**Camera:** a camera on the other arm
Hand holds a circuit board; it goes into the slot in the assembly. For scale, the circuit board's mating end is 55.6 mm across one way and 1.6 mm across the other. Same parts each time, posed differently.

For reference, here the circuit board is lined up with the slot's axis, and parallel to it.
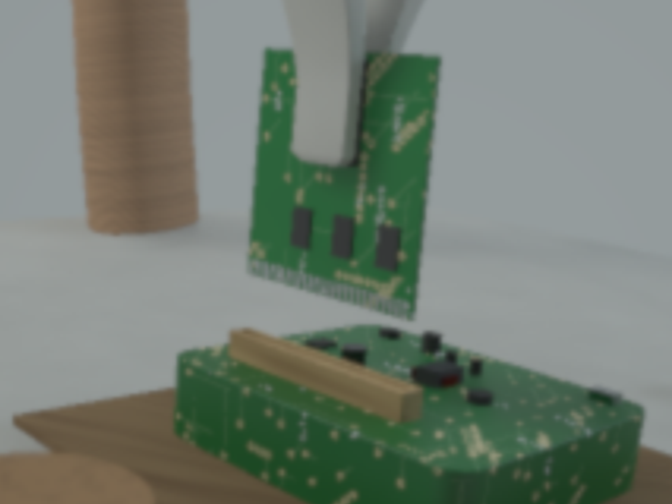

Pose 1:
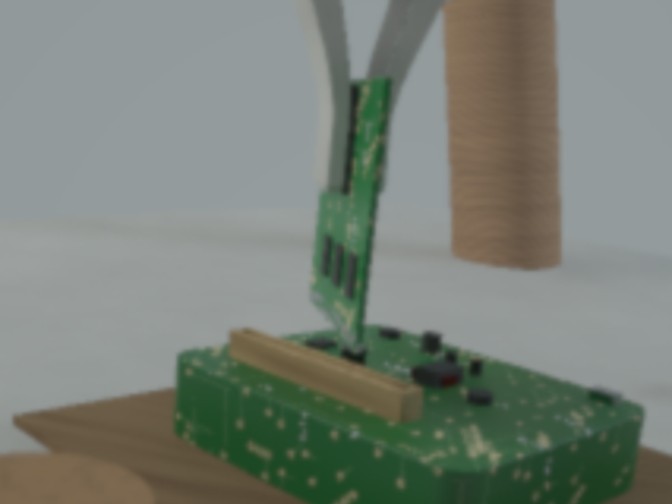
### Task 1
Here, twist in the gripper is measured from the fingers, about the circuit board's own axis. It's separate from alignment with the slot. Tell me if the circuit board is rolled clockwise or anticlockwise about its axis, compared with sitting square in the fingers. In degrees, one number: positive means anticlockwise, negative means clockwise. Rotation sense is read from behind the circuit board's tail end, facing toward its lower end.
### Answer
0

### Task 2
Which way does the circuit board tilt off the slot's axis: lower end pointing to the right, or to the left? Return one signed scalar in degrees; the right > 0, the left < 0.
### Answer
-1

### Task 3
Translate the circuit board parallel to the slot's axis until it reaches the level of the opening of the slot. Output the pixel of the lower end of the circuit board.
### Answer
x=329, y=359

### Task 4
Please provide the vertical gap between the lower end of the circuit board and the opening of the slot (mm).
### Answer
8.6

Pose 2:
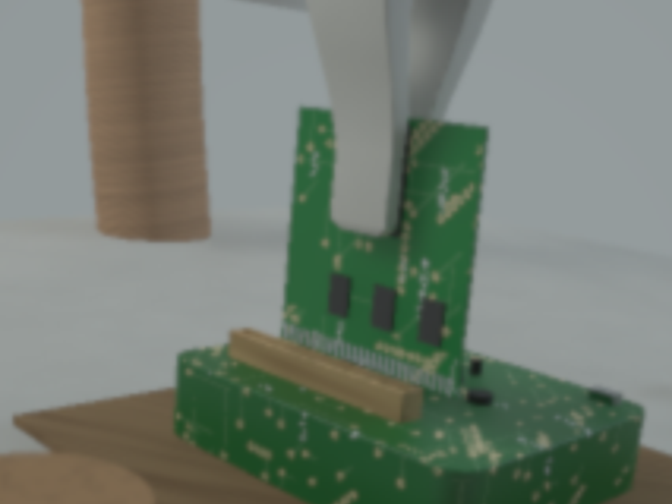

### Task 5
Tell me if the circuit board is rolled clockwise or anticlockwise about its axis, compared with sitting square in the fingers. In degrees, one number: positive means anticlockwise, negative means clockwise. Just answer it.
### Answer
0

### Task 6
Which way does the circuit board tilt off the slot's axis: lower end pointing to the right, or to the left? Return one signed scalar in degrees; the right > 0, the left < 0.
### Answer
0

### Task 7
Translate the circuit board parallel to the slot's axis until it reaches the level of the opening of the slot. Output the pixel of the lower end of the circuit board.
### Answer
x=362, y=370

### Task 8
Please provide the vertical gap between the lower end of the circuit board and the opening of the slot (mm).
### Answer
1.3
